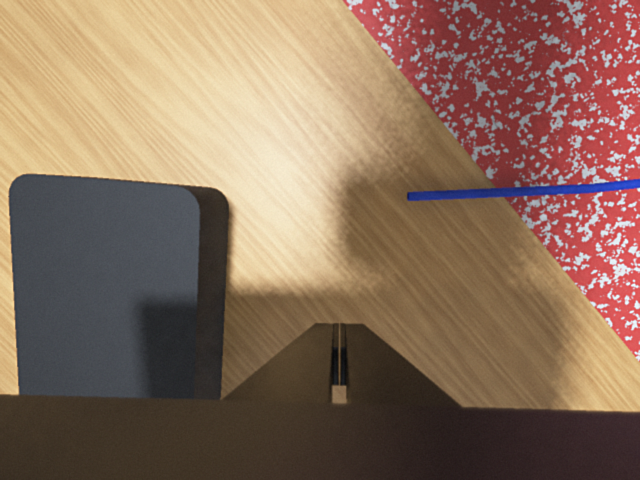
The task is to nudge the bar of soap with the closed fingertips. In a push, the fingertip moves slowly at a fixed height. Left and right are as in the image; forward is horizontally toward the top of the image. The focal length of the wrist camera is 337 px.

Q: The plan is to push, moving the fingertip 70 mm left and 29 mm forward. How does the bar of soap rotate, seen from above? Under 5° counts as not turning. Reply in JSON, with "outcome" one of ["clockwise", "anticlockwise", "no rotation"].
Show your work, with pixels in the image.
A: The push goes from (339, 339) to (128, 250).
In the image, it goes mostly left.
The center of mass is at (130, 311). Projected to the push's height, it's at (121, 316).
The push's line passes above the center of mass.
Pushing left, above the center of mass, turns it counterclockwise.
Answer: {"outcome": "anticlockwise"}

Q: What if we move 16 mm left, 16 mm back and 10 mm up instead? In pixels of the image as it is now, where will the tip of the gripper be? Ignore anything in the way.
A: (286, 399)

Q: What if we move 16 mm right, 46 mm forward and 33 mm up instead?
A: (415, 200)

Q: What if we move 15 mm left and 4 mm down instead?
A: (297, 332)
